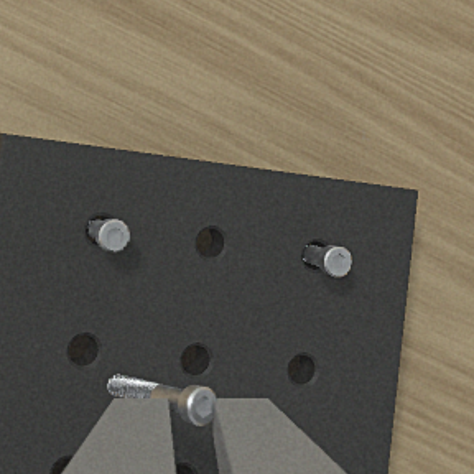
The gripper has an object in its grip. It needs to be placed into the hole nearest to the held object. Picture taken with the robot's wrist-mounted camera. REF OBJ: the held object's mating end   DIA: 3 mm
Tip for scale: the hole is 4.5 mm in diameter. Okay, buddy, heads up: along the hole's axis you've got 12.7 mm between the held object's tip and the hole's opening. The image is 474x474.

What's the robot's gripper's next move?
Swing the object's rear end 16° to the left and 4° toward the bottom of the picture, pivoting on its tip. Shift the object 1.4 mm to the left and 2.2 mm toward the top of the picture. Then guide it straight in.
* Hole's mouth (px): [84, 351]
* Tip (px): [116, 385]
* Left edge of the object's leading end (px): [107, 386]
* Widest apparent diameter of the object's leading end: 23 px
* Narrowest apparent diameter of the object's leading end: 18 px
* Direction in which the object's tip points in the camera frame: [-0.54, 0.13, 0.83]
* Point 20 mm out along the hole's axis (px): [121, 382]
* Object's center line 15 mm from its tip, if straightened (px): [148, 412]
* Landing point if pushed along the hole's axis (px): [93, 365]
